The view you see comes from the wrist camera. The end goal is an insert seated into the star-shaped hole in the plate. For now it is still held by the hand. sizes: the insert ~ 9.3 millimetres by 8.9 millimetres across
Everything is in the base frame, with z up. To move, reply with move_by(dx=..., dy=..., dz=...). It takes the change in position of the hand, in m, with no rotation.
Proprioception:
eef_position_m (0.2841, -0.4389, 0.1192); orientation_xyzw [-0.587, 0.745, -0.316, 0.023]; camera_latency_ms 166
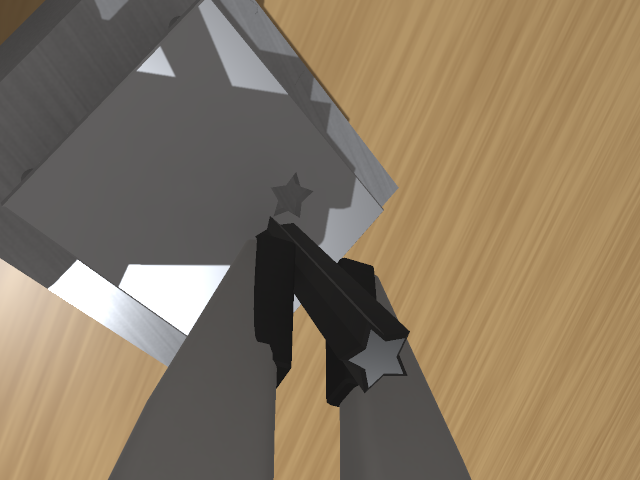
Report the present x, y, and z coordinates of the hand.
(0.2841, -0.4389, 0.1192)
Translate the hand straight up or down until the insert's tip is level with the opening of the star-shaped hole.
move_by(dx=0.0000, dy=0.0000, dz=-0.0043)
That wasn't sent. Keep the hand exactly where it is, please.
move_by(dx=0.0000, dy=0.0000, dz=0.0000)
